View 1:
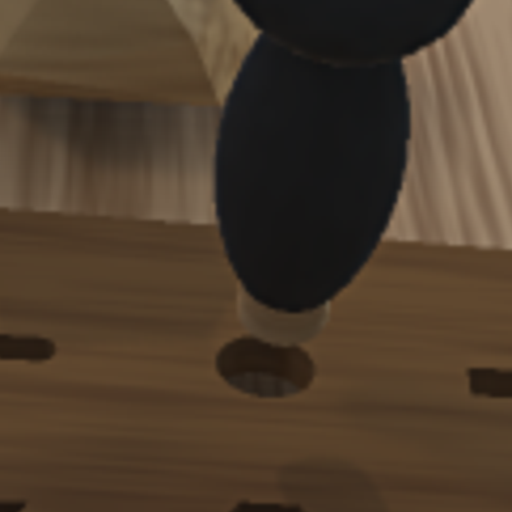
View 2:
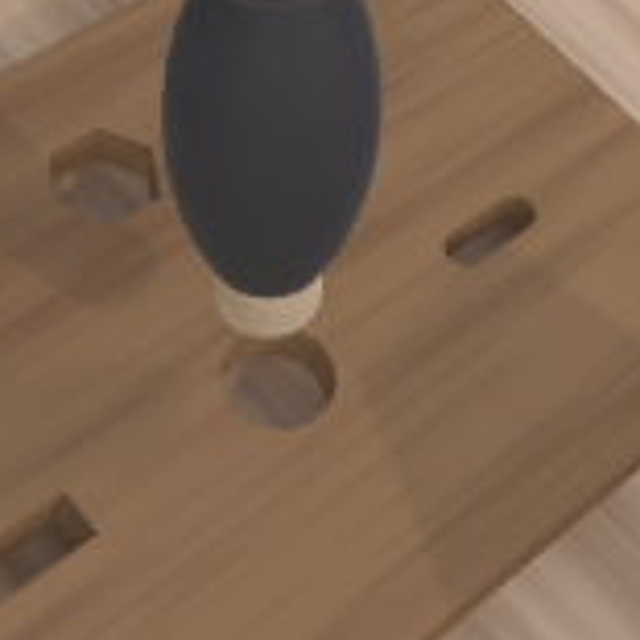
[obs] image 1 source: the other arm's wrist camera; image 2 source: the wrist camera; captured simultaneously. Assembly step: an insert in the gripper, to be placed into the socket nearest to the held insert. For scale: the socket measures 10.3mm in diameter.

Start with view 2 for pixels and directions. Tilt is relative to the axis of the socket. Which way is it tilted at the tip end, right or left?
right

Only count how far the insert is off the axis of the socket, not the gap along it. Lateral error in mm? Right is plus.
-3 mm

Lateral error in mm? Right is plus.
-3 mm

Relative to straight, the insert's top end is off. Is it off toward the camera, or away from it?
away

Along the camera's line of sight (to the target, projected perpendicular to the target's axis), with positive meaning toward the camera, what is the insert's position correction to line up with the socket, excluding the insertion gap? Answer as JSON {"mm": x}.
{"mm": 1}

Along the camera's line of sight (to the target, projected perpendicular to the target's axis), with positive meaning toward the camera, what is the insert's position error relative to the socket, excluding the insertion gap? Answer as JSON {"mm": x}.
{"mm": -1}

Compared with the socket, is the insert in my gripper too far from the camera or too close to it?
It's too far from the camera.
